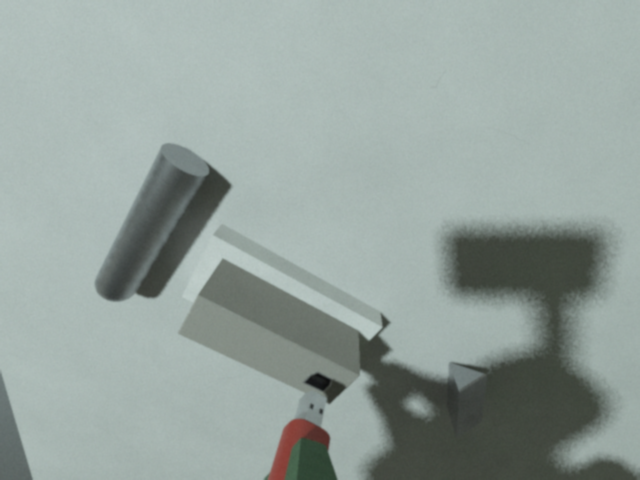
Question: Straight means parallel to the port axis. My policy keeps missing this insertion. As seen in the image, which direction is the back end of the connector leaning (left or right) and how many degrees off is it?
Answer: Left, 6 degrees
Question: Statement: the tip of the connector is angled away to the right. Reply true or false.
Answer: true
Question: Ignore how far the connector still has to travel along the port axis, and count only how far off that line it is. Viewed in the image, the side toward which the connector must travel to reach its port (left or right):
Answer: Right
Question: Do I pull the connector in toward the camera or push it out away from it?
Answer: Push it out away from the camera, 4 mm.
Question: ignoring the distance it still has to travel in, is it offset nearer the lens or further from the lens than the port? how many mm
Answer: nearer the lens, 4 mm
